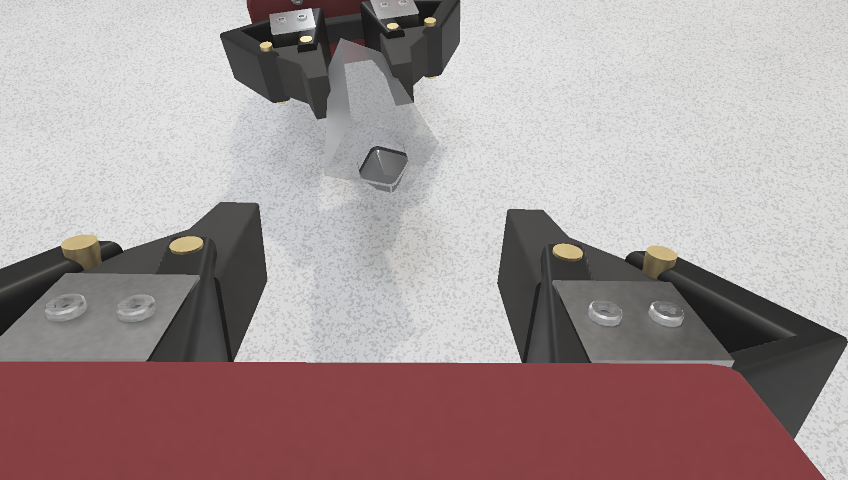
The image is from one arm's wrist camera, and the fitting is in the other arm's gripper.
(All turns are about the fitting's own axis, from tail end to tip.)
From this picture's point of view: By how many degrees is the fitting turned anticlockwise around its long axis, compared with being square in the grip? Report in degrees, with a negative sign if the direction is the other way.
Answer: -30
